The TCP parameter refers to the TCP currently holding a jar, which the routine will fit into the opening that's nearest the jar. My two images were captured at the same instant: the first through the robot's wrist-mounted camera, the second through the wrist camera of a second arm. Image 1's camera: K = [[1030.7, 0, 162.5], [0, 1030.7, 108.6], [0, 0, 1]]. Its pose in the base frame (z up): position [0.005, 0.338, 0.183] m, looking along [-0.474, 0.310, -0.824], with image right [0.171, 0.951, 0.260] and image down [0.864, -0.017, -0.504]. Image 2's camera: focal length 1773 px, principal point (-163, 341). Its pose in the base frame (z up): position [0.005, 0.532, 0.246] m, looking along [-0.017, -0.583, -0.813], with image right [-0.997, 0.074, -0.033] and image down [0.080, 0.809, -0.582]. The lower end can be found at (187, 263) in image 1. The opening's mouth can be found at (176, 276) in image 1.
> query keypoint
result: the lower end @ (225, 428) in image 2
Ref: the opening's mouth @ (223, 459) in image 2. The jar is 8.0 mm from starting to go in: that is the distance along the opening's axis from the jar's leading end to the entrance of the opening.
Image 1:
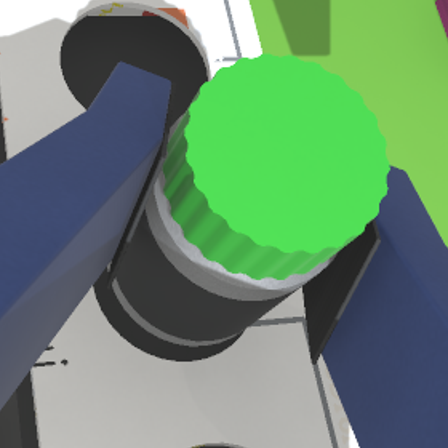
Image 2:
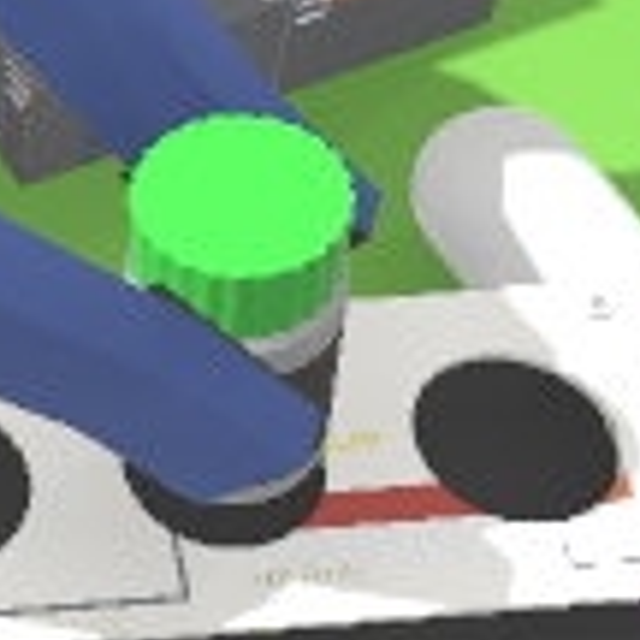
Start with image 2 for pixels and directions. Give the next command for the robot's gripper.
Swing the jar's top 6 degrees right, pivoting on its lower end. Shift the jar 0.9 mm right. Then slide it straight in.
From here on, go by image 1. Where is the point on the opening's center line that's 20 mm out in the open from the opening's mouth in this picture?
(209, 230)
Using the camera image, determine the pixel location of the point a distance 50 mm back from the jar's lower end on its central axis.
(286, 152)
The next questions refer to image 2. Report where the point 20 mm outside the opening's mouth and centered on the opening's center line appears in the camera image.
(244, 384)
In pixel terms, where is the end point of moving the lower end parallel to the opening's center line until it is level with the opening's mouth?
(217, 457)
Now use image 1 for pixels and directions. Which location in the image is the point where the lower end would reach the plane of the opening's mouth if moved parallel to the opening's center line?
(175, 281)
